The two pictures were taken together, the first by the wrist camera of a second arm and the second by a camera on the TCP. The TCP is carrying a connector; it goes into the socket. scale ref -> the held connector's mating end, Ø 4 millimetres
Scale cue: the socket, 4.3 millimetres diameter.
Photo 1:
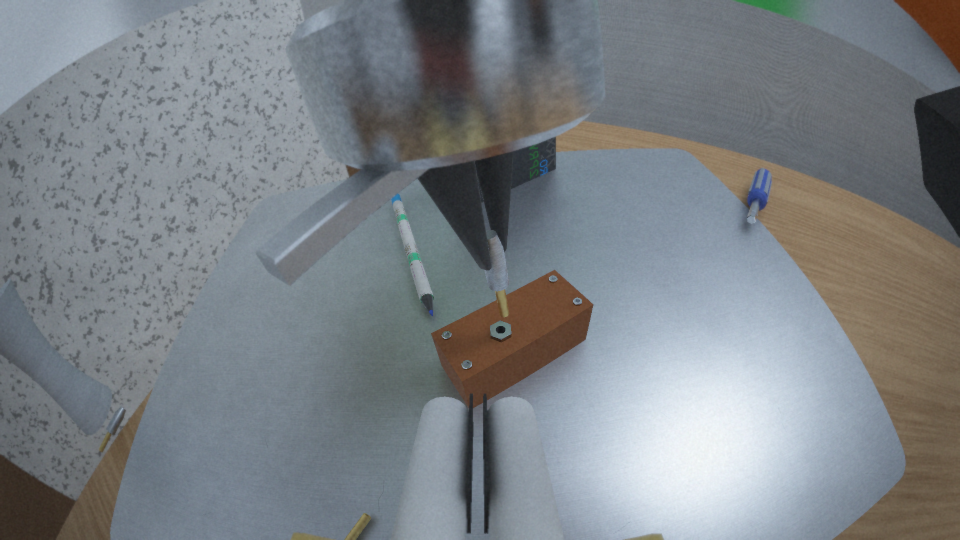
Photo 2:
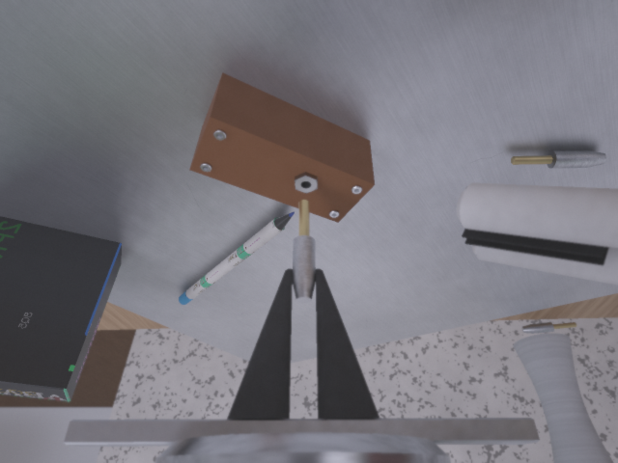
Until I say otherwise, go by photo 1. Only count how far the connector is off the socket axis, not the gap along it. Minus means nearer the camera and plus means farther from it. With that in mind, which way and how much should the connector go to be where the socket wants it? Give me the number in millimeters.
+0.9 mm
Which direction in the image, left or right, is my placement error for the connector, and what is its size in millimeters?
Right, 2.2 mm
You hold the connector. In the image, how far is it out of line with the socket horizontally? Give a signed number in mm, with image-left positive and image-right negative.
-2.2 mm
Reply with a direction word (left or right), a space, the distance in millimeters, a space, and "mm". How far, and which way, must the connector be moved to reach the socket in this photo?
left 2.2 mm
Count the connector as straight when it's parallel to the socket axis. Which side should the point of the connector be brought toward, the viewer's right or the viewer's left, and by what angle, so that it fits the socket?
The viewer's left, 5°
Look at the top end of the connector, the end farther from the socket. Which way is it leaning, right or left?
Left
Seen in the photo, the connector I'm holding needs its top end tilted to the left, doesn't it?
No
